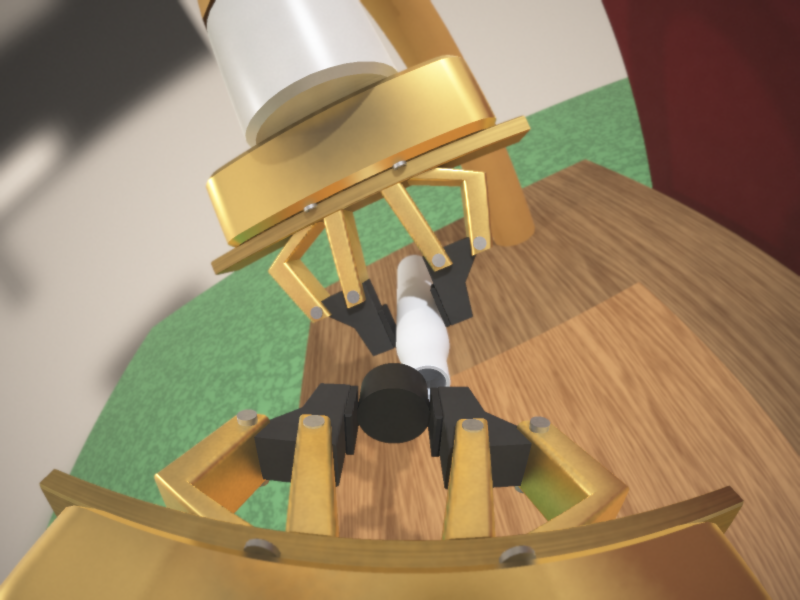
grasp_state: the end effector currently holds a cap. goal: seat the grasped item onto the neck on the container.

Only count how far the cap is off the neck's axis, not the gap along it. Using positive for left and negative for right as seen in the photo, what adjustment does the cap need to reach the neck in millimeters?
-9.4 mm

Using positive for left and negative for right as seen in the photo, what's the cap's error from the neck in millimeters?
+9.4 mm

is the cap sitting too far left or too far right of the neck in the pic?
too far left
